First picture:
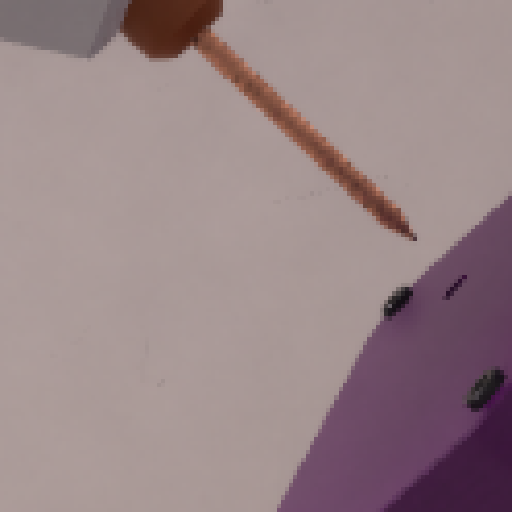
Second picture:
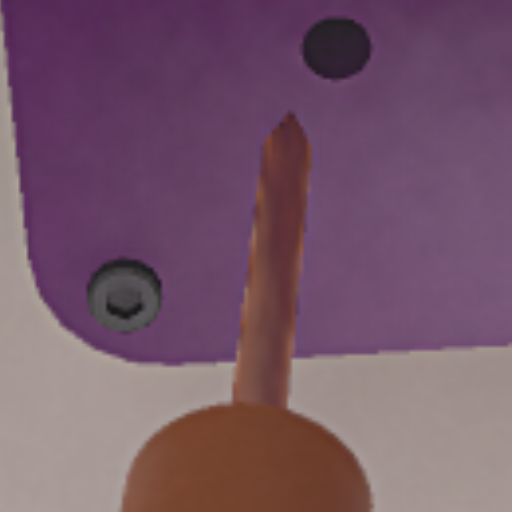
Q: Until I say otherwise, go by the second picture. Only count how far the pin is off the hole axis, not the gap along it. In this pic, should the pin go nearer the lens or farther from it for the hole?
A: Nearer

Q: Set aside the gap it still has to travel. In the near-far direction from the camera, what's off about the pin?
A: It's too far from the camera.

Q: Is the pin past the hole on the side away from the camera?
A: Yes

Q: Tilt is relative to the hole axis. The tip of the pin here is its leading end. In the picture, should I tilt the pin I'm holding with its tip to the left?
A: Yes

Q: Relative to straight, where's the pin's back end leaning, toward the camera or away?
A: It's leaning away from the camera.

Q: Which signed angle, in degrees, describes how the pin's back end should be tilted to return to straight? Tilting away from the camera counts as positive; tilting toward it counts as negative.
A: -2°

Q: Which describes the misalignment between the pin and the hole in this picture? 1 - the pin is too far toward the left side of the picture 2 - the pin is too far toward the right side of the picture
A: 1
